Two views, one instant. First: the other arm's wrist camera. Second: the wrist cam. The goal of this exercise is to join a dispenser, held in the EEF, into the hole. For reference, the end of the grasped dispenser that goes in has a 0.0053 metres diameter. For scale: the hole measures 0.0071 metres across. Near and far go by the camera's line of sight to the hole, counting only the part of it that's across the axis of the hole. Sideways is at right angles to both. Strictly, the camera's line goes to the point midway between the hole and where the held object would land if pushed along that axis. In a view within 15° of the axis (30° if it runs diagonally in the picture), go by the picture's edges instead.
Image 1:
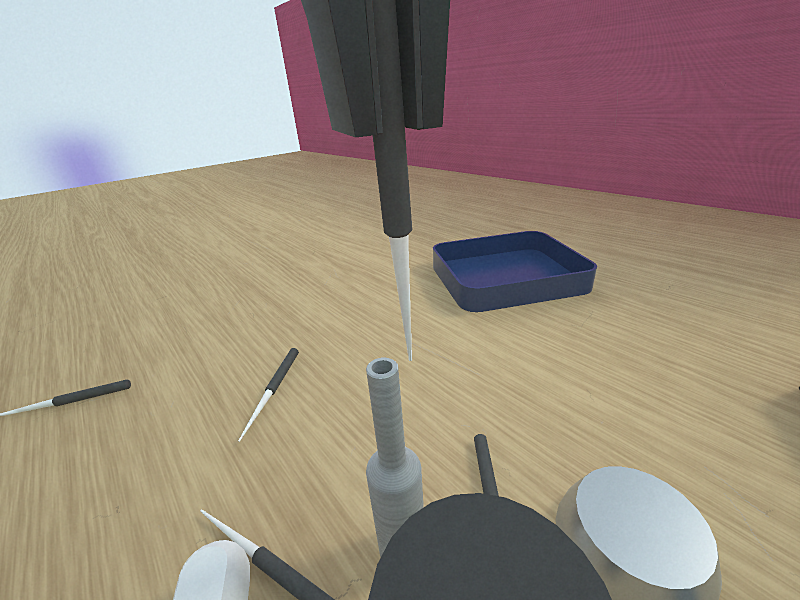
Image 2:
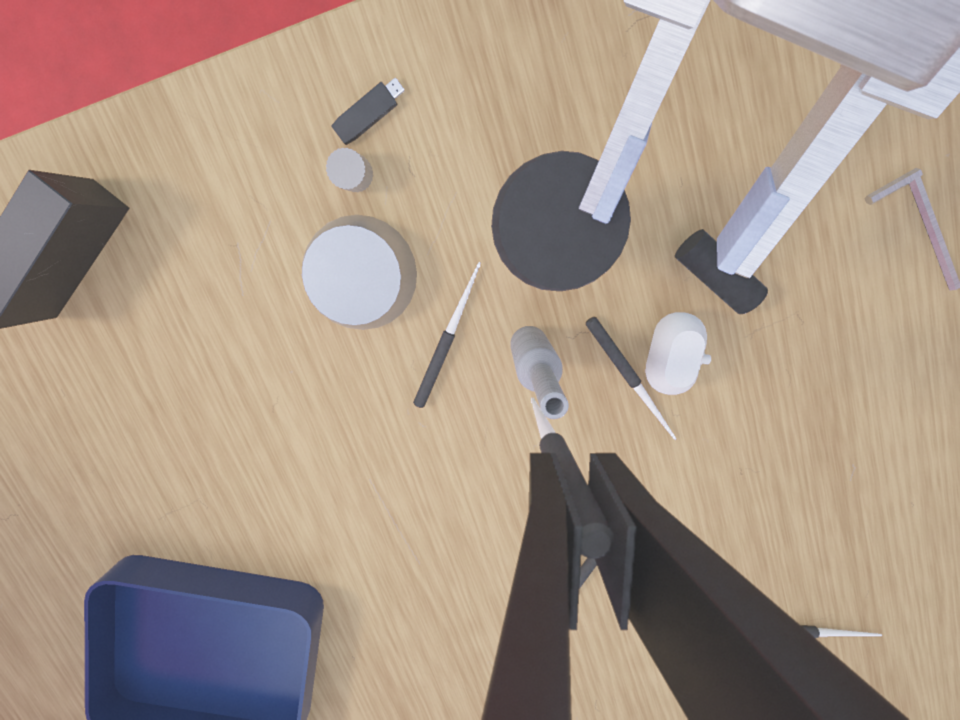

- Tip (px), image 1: (410, 360)
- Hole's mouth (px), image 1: (382, 366)
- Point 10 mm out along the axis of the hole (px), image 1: (379, 342)
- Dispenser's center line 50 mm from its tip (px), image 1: (396, 213)
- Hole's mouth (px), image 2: (554, 406)
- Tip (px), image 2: (532, 398)
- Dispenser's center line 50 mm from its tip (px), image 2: (555, 451)
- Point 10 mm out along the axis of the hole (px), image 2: (558, 415)
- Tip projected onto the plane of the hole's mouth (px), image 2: (531, 396)
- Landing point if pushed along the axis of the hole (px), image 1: (410, 366)

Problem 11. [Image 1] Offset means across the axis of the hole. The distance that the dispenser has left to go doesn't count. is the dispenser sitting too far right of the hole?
yes

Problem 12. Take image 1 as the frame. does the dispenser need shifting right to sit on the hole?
no

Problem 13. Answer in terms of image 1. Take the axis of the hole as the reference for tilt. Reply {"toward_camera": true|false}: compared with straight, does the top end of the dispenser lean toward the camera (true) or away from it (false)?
{"toward_camera": true}

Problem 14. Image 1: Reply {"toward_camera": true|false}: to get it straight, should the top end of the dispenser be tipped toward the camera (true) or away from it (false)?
{"toward_camera": false}

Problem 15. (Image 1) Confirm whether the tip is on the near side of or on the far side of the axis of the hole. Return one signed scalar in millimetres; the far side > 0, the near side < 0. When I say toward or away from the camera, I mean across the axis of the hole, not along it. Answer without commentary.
-0.9

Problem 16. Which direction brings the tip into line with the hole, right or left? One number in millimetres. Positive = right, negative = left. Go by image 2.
+7.0

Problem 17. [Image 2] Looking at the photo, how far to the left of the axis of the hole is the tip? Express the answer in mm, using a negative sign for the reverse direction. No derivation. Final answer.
+7.0
